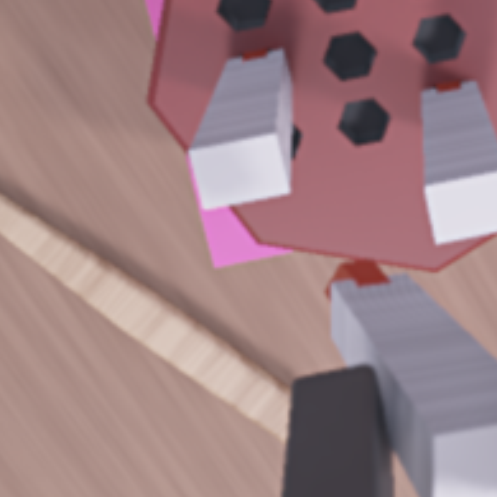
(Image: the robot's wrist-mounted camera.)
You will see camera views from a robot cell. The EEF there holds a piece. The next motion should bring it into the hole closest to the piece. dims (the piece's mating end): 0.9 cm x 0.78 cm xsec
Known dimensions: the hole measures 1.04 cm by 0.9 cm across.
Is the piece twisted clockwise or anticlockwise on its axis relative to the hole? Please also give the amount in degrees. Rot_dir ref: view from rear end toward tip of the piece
clockwise, 12°

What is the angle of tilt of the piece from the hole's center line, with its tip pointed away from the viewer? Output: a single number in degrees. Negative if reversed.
+6

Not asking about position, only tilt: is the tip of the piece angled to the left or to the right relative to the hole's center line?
left

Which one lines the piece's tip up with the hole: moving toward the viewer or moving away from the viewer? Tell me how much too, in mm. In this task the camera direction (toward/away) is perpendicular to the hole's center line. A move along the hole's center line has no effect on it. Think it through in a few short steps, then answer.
Tip at [355, 286], hole at [364, 122]
Gap along the axis ≈ 65.9 mm
Pushed straight in, it lands at [355, 113]
Its miss has a component of 9.1 px toward the viewer
Scale that way ≈ 5.08 px/mm
Offset = 9.1 / 5.08 = 1.8 mm
=> away, 1.8 mm

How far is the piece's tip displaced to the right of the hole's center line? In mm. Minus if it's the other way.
-1.6

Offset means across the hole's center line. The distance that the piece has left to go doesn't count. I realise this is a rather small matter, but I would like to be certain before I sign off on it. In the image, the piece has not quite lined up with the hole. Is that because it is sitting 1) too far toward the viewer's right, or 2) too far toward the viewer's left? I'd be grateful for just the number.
2

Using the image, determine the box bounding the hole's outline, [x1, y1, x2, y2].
[337, 97, 390, 146]

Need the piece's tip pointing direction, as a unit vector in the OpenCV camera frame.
[-0.37, -0.16, 0.92]

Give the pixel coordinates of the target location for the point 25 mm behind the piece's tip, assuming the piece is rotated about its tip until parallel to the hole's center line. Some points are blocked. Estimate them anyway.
[355, 389]

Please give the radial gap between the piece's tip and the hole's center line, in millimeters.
2.4 mm
